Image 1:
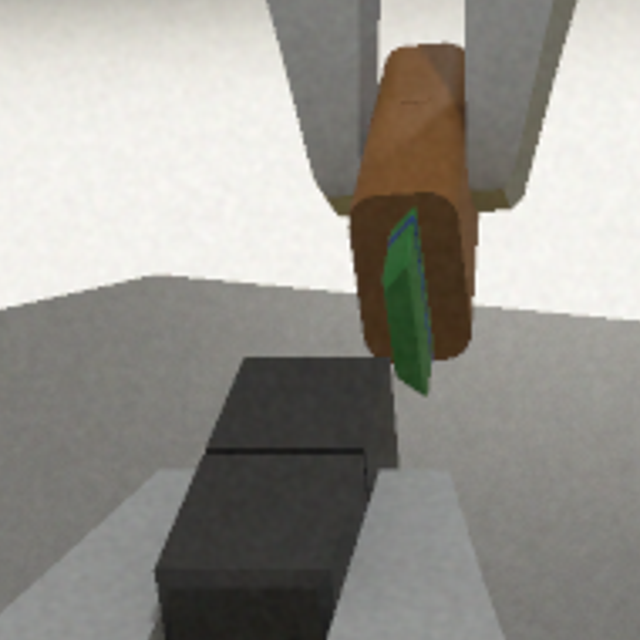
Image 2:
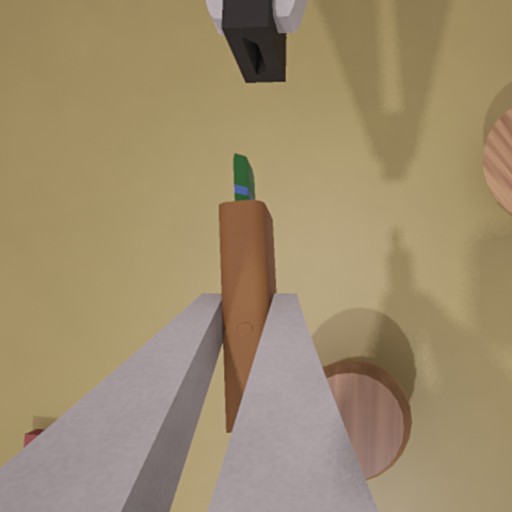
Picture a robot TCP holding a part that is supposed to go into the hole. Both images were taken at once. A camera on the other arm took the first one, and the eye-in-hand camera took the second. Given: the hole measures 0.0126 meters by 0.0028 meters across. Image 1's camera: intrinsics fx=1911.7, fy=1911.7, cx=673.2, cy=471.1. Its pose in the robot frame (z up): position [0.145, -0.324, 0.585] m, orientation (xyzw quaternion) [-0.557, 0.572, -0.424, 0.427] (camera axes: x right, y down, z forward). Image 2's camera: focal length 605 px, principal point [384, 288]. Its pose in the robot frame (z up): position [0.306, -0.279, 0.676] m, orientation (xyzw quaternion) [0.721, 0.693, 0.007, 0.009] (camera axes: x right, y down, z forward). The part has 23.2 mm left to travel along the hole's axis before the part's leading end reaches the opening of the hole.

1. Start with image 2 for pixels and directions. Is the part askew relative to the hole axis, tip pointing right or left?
Left
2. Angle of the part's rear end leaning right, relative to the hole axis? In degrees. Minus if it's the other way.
4.1
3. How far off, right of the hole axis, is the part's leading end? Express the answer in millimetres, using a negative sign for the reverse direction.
-1
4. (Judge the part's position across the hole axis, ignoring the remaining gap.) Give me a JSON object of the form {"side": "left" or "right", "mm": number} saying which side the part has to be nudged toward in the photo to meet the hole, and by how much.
{"side": "right", "mm": 1}
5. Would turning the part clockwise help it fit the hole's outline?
No.
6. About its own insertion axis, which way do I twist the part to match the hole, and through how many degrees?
Counterclockwise, through 3.0 degrees.
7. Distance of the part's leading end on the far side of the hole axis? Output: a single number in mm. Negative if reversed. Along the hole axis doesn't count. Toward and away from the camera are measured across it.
1
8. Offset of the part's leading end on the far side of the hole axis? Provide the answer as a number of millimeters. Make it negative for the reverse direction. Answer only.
1
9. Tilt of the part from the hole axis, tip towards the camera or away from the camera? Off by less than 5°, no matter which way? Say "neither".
neither
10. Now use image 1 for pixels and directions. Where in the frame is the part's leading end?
[403, 333]
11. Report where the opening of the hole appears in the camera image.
[331, 488]
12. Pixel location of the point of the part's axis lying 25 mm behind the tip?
[420, 212]
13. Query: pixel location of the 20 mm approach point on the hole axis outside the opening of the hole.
[373, 345]
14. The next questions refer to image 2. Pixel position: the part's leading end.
[244, 163]
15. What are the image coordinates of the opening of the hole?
[255, 57]
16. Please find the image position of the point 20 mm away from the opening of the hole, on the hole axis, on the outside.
[252, 147]
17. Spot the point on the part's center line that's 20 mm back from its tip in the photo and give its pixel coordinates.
[249, 262]
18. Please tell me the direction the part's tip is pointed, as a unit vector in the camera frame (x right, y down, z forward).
[-0.09, -0.98, 0.20]
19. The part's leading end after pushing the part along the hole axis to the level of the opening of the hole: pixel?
[248, 59]
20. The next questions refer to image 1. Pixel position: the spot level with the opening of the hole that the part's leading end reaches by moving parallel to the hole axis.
[358, 497]
